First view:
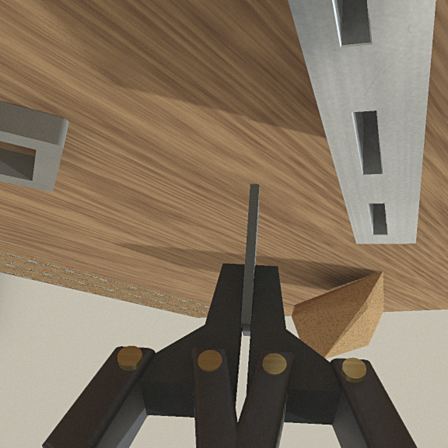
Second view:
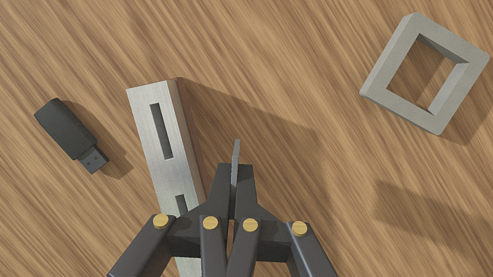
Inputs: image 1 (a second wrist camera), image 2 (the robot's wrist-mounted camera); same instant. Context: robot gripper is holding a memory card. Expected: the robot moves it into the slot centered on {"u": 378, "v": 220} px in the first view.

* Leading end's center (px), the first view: (254, 202)
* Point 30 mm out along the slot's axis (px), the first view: (378, 329)
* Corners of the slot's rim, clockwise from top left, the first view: (368, 203), (384, 203), (387, 235), (373, 235)
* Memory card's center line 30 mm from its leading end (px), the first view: (247, 322)
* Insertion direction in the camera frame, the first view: [0.07, -0.94, 0.32]
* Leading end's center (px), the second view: (236, 164)
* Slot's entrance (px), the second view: (161, 131)
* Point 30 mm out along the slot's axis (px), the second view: (141, 146)
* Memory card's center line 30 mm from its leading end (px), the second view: (233, 186)
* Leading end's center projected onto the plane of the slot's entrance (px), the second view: (236, 163)
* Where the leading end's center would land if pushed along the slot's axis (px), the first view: (255, 194)

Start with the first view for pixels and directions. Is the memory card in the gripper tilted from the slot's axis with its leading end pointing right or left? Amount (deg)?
Left, 0.9°

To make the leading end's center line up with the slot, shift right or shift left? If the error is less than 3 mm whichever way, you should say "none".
Right

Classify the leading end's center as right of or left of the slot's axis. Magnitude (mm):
Left, 32.8 mm

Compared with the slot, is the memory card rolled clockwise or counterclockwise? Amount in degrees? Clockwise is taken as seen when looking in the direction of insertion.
Clockwise, 15.6°

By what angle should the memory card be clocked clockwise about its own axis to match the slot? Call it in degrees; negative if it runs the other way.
-15.6

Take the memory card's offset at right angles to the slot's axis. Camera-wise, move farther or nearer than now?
Farther

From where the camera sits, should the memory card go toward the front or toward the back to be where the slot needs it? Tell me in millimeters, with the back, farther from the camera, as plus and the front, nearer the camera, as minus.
+16.6 mm

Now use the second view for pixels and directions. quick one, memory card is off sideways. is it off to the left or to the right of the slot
to the right
